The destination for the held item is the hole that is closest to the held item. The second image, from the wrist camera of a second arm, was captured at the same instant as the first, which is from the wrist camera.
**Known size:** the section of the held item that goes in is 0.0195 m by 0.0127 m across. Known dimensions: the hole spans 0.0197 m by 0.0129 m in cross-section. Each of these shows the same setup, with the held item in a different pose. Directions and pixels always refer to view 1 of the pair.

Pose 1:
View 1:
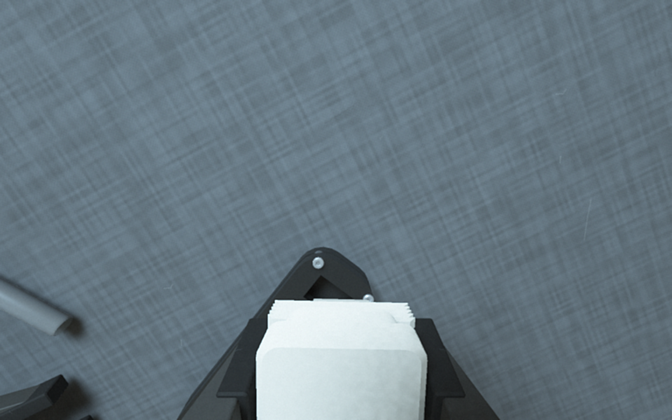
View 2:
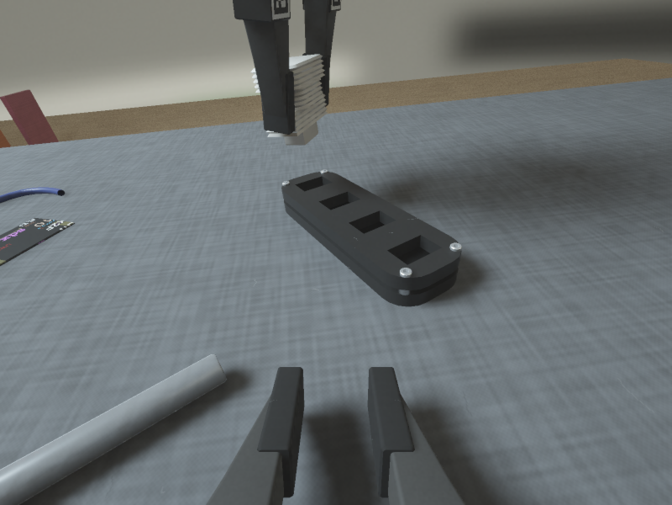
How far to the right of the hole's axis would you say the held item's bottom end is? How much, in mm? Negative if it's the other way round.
4.4
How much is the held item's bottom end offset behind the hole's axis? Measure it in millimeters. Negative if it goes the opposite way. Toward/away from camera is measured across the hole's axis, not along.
-5.8
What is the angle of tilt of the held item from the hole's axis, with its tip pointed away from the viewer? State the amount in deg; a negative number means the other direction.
3
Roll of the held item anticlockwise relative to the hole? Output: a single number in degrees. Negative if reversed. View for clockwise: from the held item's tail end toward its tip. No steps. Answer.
37
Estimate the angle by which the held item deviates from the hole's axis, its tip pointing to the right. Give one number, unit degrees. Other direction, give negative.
2
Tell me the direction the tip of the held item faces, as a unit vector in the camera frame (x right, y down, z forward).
[0.00, -0.13, 0.99]

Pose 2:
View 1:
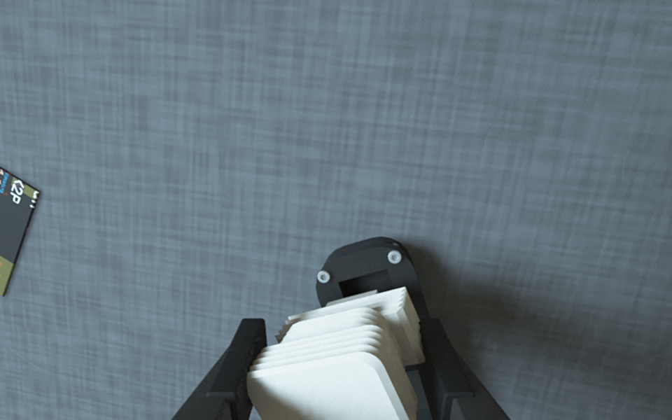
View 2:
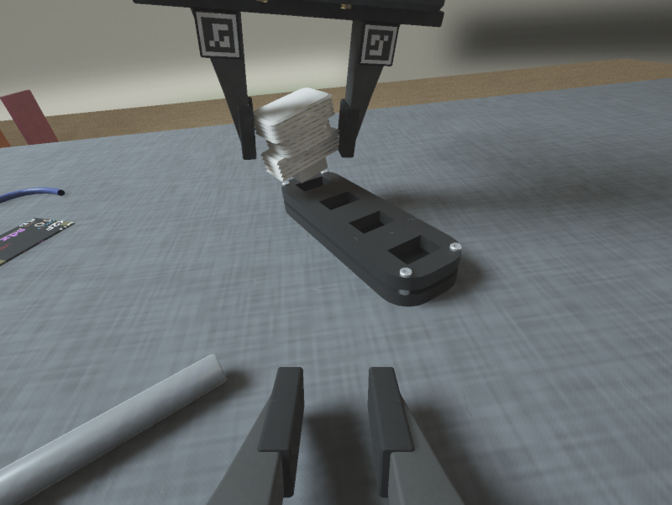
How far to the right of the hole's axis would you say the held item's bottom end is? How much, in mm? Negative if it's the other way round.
-2.1
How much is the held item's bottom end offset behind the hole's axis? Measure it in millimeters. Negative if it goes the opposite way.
3.7
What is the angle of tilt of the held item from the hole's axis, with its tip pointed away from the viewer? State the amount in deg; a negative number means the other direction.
-8
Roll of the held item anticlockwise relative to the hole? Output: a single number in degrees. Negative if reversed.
5
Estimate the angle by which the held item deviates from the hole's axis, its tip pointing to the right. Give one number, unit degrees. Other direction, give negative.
8
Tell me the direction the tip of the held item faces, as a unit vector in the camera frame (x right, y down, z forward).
[0.28, -0.29, 0.92]

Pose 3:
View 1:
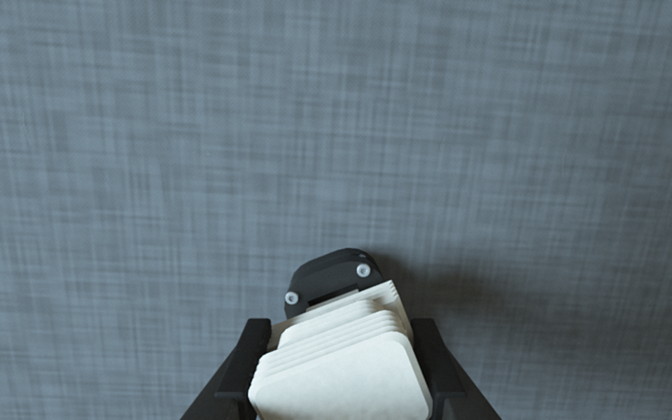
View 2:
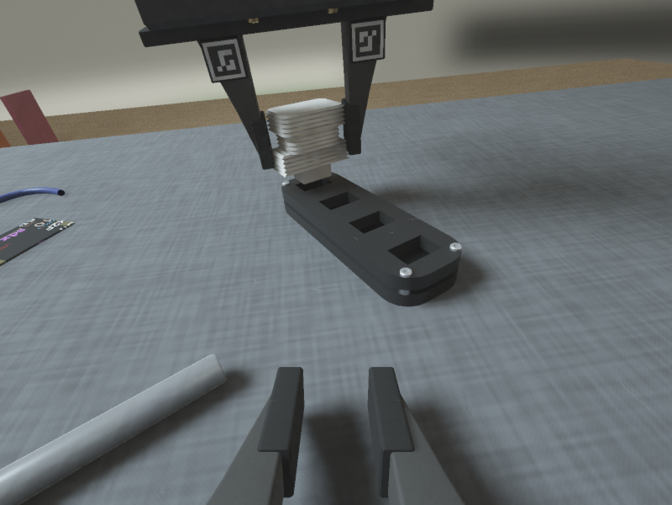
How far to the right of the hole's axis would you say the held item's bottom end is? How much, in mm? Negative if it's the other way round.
0.0
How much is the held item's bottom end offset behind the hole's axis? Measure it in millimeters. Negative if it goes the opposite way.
0.0
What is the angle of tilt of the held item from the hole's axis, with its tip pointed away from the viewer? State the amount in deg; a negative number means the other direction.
0
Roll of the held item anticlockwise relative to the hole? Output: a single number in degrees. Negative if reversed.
0
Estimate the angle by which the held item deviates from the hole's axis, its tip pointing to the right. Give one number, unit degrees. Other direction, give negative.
0
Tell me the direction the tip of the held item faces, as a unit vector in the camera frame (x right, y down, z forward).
[-0.03, -0.20, 0.98]

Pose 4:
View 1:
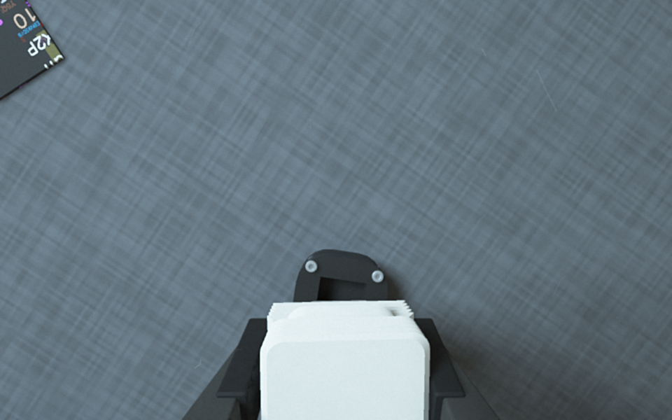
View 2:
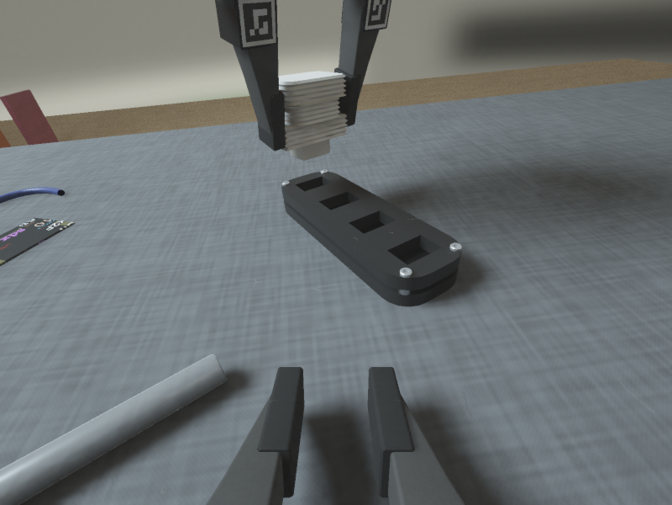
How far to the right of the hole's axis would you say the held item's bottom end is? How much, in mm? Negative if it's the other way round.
-1.2
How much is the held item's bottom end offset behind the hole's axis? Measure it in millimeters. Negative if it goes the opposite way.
1.8
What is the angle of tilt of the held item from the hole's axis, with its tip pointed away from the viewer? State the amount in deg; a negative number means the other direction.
-1
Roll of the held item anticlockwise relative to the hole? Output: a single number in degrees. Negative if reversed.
9
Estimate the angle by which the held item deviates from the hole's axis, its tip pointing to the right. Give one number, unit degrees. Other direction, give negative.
-2
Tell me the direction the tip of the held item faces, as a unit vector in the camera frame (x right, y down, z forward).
[-0.05, -0.07, 1.00]

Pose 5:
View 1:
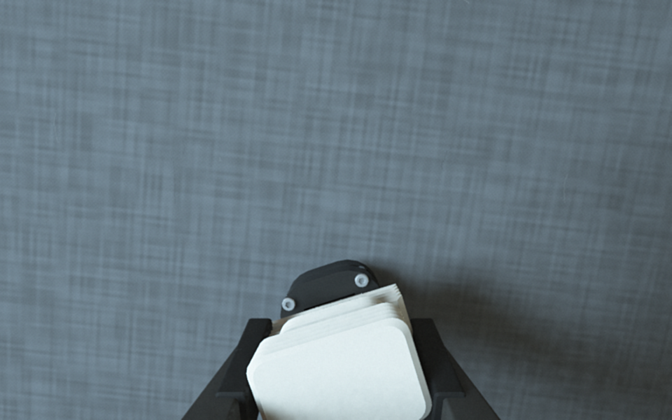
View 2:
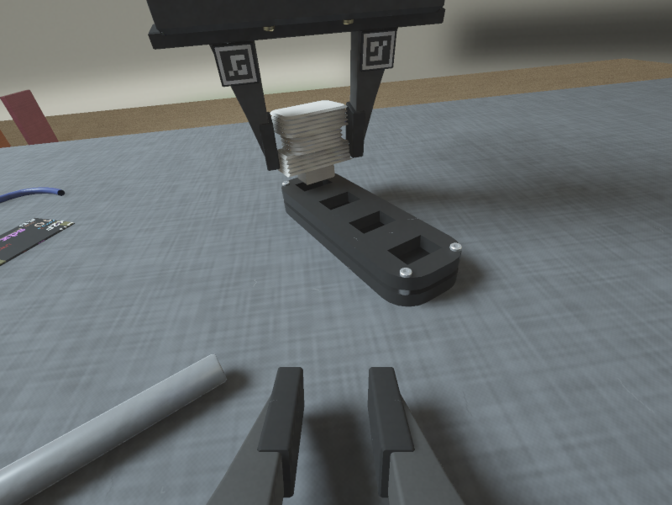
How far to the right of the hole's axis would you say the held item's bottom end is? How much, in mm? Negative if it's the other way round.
2.3
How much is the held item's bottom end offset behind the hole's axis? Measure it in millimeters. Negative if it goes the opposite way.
-1.4
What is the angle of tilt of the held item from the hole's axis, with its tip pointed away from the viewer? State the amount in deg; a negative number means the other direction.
1
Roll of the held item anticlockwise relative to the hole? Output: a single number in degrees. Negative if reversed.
-1
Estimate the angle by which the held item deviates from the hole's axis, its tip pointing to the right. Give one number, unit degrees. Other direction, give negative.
0
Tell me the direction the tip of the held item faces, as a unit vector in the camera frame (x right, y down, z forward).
[0.01, -0.08, 1.00]

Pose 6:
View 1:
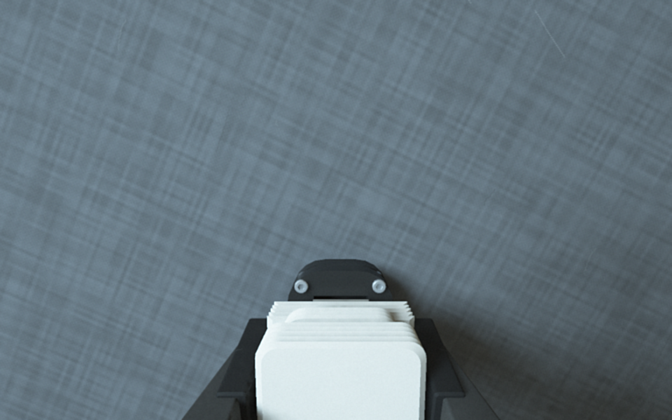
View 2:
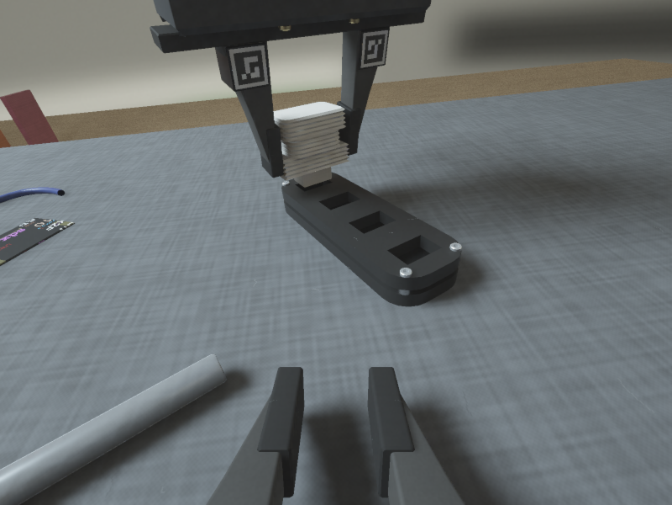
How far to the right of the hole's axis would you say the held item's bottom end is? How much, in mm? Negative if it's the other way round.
0.0
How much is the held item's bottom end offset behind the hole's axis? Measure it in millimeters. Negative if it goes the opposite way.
0.0
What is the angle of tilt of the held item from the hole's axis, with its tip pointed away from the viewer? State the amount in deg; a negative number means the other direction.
0
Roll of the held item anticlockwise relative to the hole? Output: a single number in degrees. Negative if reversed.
0
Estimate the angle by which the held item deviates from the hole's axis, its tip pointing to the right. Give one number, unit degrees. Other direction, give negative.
0
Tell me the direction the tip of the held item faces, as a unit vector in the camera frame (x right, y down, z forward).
[0.00, -0.13, 0.99]
